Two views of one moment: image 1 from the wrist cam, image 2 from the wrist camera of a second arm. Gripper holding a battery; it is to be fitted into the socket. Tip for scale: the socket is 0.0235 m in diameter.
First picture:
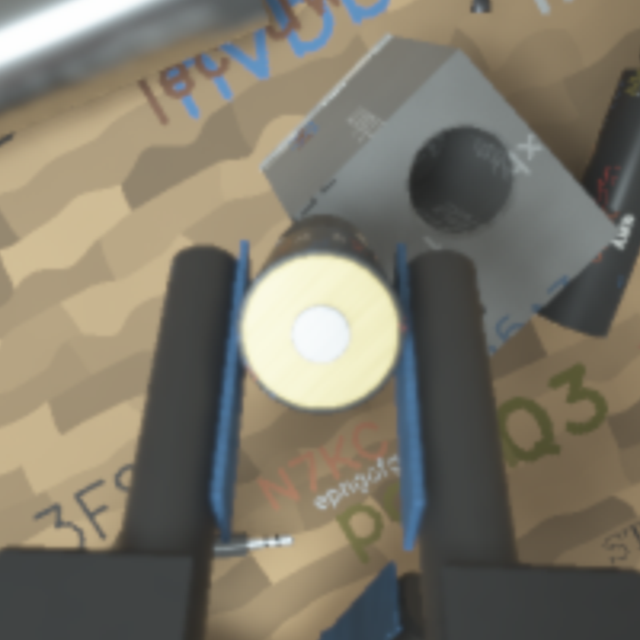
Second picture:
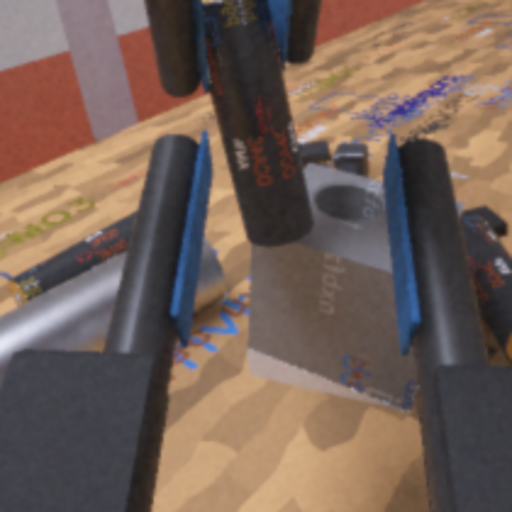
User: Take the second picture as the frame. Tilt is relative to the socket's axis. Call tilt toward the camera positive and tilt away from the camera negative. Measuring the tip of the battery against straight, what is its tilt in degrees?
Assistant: +6°

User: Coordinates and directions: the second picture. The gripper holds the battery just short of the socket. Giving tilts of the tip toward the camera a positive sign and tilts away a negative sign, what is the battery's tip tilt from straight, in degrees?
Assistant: +6°

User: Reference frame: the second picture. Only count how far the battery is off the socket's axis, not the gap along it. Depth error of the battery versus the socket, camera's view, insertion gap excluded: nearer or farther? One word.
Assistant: nearer

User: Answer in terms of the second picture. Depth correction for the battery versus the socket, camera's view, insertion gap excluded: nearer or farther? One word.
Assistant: farther

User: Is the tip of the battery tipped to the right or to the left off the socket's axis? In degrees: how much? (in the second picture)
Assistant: right, 15°

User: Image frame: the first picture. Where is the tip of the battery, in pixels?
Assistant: [322, 264]

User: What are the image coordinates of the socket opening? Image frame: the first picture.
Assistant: [462, 182]

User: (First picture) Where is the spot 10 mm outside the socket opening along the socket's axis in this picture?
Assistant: [480, 193]

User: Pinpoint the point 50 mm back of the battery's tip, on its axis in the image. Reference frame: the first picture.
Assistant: [321, 305]

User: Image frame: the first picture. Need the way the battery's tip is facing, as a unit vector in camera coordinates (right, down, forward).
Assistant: [0.04, -0.11, 0.99]

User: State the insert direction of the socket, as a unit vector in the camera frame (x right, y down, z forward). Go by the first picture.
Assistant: [-0.15, -0.31, 0.94]

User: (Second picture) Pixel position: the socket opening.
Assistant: [348, 199]

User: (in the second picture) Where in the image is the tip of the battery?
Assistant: [280, 229]

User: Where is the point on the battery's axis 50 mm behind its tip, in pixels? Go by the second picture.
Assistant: [242, 68]

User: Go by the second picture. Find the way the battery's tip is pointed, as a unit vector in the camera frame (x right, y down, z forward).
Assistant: [0.21, 0.92, 0.33]

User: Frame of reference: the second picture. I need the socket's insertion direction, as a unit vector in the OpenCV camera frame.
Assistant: [-0.04, 0.89, 0.45]

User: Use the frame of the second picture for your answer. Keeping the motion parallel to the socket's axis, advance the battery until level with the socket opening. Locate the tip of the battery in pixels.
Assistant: [279, 241]

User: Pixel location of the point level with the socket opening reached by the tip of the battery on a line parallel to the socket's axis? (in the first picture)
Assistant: [318, 257]
